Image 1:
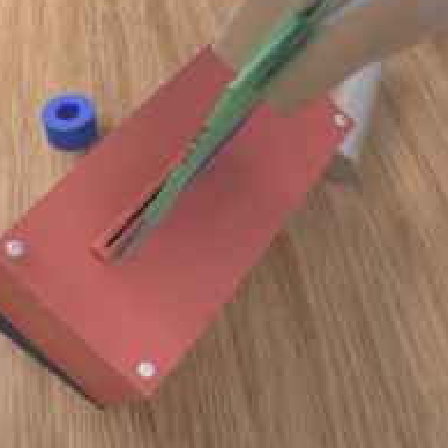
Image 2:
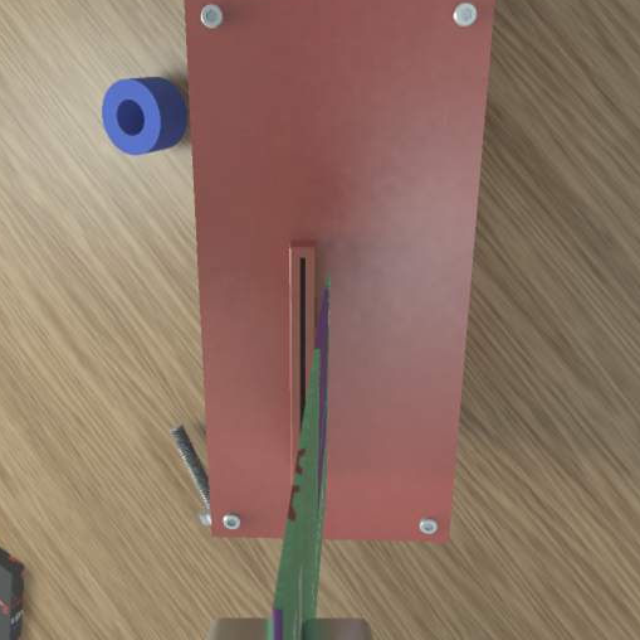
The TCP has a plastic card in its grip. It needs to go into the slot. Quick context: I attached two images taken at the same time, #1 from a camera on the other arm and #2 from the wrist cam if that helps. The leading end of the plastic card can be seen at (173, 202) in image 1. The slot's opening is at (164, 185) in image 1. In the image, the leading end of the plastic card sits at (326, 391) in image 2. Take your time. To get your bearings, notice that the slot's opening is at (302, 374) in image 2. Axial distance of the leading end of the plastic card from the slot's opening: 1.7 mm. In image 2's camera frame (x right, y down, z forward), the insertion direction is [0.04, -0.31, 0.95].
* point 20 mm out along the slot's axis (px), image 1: (189, 156)
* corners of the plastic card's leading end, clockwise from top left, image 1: (221, 148), (223, 150), (118, 264), (116, 261)
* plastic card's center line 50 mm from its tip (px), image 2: (308, 557)
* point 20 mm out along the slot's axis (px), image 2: (300, 423)
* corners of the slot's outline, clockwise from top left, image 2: (299, 262), (305, 262), (305, 474), (299, 474)
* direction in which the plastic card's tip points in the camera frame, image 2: [0.11, -0.32, 0.94]
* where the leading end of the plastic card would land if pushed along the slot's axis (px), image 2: (326, 387)
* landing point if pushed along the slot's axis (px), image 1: (171, 204)
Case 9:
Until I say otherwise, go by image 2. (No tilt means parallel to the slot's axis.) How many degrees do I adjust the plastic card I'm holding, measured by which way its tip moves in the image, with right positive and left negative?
-3.8°
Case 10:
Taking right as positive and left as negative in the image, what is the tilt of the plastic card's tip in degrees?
3.8°
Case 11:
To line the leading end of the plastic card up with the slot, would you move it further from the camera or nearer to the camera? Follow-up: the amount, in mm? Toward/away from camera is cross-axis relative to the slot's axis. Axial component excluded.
nearer, 3.2 mm
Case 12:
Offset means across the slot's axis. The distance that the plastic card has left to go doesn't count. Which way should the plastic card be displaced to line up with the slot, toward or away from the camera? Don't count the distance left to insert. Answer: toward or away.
toward
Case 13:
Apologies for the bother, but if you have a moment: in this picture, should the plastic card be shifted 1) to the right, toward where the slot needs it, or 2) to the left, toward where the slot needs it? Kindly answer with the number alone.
2
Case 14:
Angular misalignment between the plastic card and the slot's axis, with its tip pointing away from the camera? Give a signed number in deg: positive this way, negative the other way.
-0.3
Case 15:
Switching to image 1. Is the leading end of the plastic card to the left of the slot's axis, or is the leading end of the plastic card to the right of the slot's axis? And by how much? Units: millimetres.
right, 2.0 mm
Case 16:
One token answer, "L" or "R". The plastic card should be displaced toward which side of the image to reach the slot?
L
